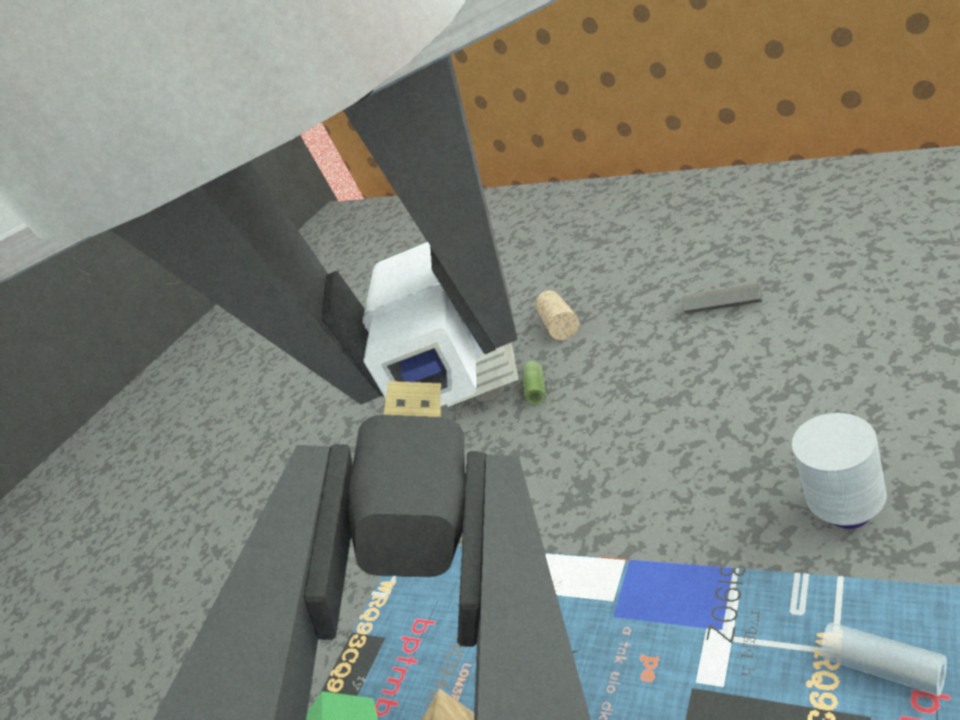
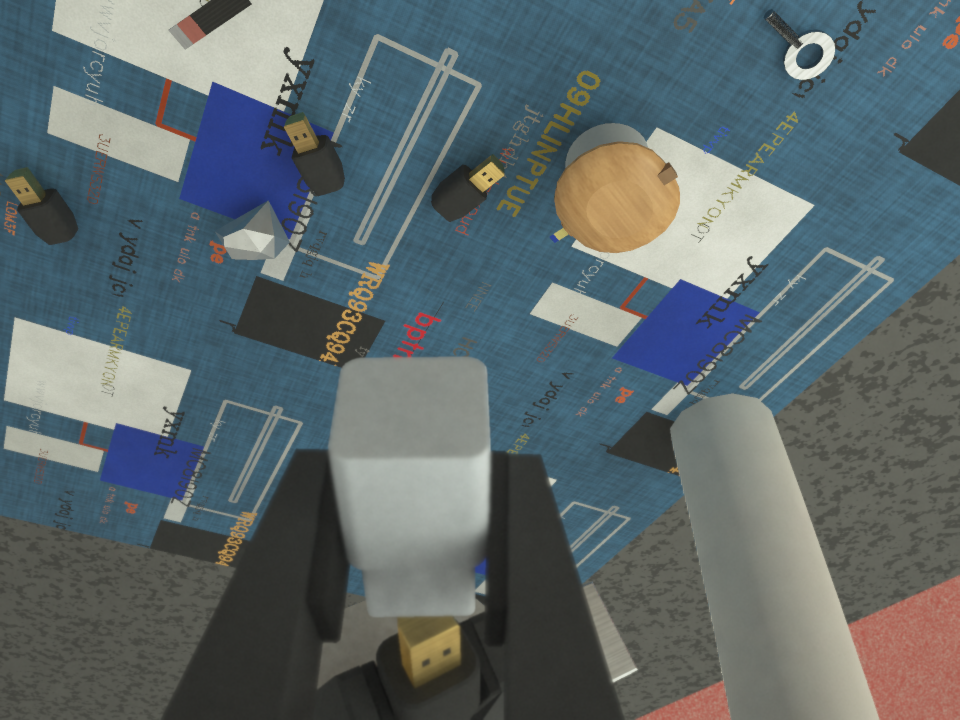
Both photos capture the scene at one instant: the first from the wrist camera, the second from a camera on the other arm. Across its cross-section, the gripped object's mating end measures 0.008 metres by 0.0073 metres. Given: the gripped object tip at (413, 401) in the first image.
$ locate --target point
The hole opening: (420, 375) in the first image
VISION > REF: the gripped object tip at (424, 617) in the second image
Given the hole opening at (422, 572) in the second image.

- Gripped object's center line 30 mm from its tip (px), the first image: (404, 543)
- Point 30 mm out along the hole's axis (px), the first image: (411, 498)
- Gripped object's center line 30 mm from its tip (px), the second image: (431, 709)
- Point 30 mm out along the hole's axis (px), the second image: (429, 676)
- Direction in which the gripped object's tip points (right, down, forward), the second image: [0.00, -0.74, -0.67]
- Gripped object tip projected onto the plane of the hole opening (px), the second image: (421, 581)
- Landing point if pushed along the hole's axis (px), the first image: (416, 368)

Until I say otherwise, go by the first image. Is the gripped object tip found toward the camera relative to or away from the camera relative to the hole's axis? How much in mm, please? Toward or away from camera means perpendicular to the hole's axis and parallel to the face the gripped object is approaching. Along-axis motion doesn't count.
Toward, 1 mm

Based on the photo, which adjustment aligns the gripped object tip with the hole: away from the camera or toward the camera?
Away

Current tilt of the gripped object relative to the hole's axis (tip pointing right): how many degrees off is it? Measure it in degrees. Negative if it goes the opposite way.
-0.7

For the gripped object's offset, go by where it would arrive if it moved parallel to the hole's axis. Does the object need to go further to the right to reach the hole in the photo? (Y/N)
Y

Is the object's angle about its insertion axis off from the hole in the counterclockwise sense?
No.

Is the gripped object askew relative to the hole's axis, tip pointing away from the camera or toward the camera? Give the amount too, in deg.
Toward, 0.5°
